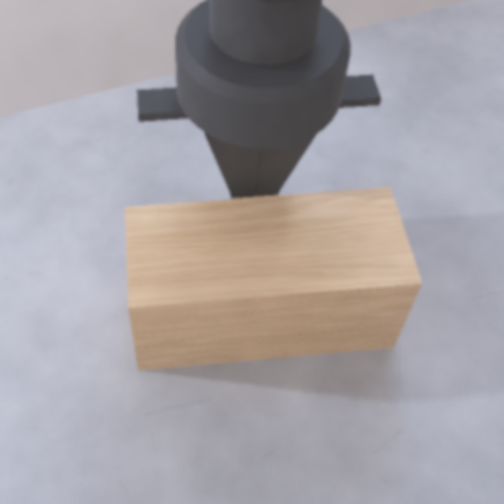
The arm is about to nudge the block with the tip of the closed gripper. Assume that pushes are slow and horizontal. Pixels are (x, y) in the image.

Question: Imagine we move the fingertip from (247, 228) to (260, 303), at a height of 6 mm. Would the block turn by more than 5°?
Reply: No
